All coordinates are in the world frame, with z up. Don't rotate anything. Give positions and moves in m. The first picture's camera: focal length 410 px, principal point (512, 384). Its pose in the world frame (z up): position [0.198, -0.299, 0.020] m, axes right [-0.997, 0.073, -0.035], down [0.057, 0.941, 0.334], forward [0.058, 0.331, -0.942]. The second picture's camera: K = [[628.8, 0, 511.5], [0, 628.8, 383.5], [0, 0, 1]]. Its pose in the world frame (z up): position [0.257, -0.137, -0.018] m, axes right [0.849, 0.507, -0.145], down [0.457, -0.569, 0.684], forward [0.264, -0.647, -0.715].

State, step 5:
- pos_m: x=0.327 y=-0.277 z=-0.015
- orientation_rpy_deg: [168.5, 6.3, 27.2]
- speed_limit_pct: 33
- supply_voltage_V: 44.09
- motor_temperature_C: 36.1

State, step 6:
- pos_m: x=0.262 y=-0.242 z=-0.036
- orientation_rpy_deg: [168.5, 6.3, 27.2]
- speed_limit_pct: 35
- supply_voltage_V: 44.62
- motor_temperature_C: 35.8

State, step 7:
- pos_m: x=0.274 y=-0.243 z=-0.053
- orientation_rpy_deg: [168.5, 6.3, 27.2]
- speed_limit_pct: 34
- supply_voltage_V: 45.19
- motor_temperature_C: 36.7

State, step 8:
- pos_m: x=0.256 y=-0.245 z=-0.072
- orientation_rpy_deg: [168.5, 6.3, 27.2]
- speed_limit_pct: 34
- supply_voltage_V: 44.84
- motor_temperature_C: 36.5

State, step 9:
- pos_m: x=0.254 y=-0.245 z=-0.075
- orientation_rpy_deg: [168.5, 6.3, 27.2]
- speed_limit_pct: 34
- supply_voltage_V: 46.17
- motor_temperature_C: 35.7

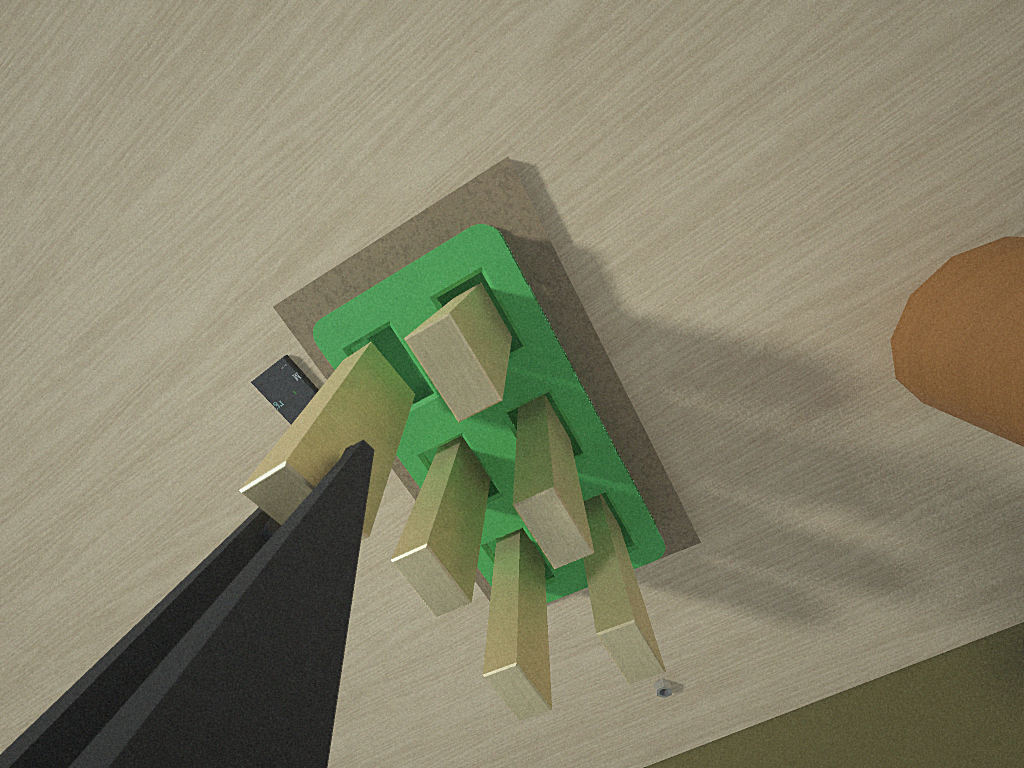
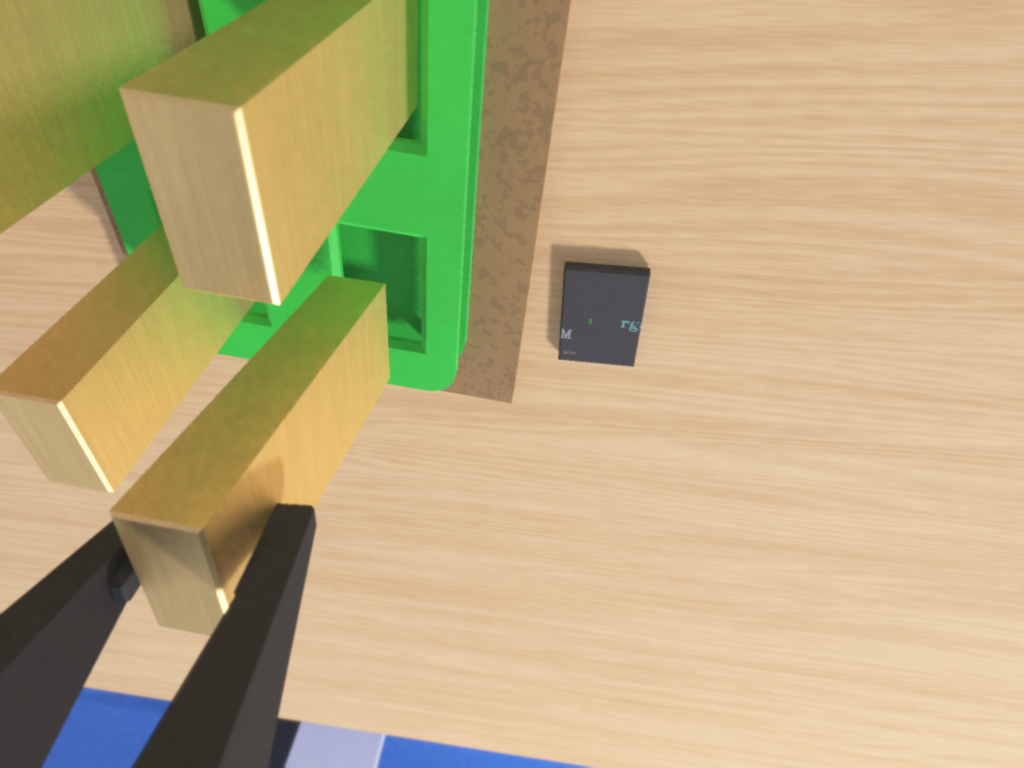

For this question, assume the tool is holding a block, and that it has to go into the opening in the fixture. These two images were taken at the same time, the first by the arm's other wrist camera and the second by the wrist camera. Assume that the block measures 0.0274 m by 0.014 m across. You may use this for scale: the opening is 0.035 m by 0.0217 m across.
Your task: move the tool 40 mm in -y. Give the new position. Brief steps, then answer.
Now at x=0.254 y=-0.245 z=-0.075
Move by x=0.000 y=-0.040 z=0.000
x: 0.254 + 0.000 = 0.254
y: -0.245 - 0.040 = -0.285
z: -0.075 + 0.000 = -0.075
=> x=0.254 y=-0.285 z=-0.075

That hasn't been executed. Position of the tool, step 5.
x=0.327 y=-0.277 z=-0.015

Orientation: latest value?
[168.5, 6.3, 27.2]
